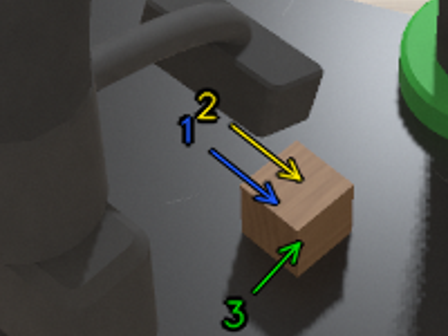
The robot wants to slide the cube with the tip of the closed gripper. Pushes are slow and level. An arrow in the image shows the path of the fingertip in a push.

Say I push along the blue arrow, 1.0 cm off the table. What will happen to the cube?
It slides along with almost no turn.
